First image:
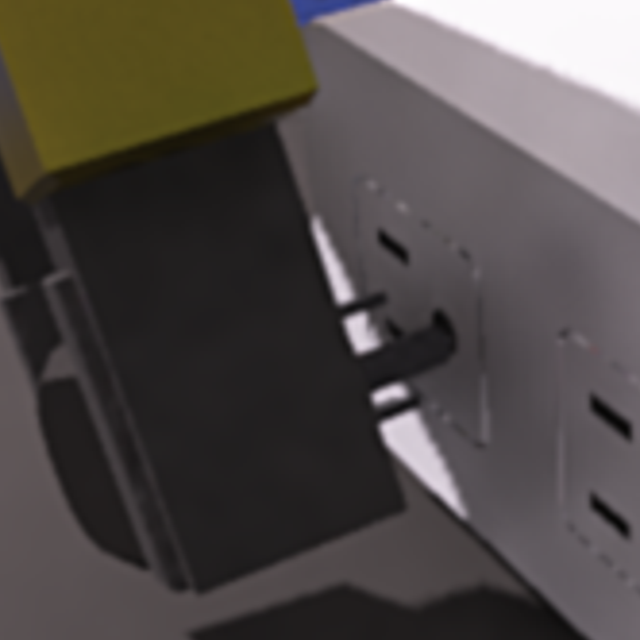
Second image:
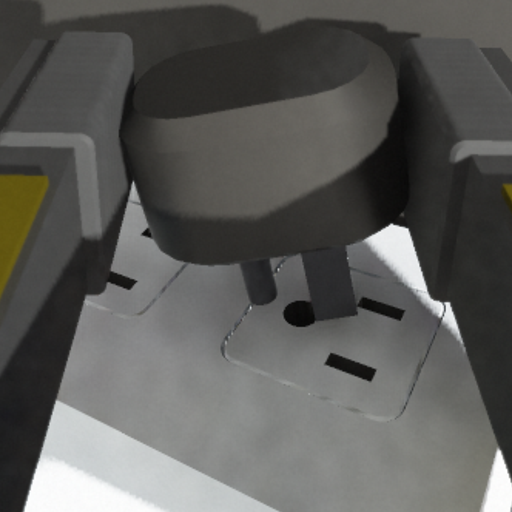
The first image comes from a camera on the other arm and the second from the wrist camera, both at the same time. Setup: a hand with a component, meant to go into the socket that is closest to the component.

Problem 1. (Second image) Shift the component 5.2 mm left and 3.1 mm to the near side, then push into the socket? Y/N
No. That move goes the wrong way. Swing the component's tail end 7° right, pivoting on its tip. Turn it 29° clockwise, as seen from its tail end. Shift the component 5.2 mm right and 3.1 mm to the near side. Then push it straight in.
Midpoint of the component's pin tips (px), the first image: (414, 347)
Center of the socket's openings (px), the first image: (418, 310)
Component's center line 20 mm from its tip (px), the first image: (267, 404)
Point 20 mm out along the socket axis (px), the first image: (268, 366)
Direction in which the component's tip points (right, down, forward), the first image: [0.79, -0.35, 0.51]
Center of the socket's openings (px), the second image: (335, 325)
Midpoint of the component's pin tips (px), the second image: (300, 290)
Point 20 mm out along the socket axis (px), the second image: (331, 221)
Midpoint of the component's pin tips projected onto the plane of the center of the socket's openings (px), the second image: (301, 311)
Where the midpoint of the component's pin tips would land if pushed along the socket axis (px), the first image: (445, 335)
